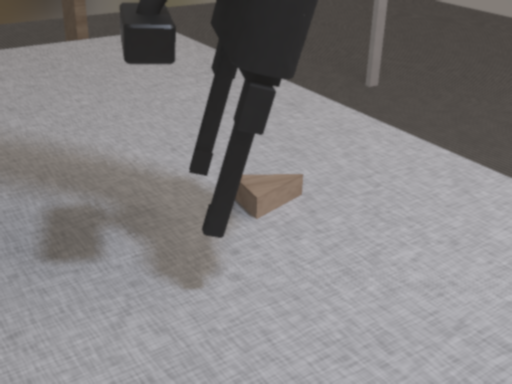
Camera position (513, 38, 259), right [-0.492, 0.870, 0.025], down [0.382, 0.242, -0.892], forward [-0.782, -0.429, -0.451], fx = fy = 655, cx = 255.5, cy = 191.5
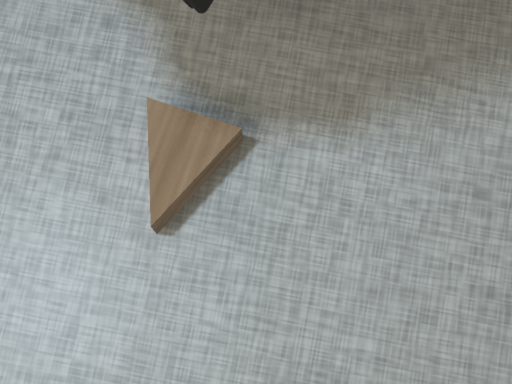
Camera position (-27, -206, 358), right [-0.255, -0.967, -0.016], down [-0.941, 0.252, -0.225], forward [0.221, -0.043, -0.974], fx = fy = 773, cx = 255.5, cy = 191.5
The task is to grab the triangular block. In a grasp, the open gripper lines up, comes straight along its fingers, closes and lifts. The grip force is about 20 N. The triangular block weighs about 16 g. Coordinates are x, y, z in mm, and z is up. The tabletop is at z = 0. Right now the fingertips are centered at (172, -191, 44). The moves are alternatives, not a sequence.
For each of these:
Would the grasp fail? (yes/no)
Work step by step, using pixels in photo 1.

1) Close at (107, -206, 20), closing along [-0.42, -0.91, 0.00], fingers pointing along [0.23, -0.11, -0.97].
Open fingertips: (204, 171) and (264, 212)
Their height above the table: 20 mm
Way in: clear.
Between the pads: nothing. They close 2 mm to the side of it.
Answer: yes

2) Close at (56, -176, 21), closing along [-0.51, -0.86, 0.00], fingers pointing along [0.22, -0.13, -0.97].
Open fingertips: (268, 157) and (323, 196)
Their height above the table: 21 mm
Way in: clear.
The fingers overlap it by 1 mm from their tips.
They meet a corner or a slope.
That's too steep for friction to hold.
Answer: yes

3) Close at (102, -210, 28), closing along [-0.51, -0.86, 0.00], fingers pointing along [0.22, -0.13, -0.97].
Open fingertips: (208, 159) and (258, 200)
Their height above the table: 28 mm
Way in: clear.
Between the pads: nothing. They close 23 mm to the side of it.
Answer: yes
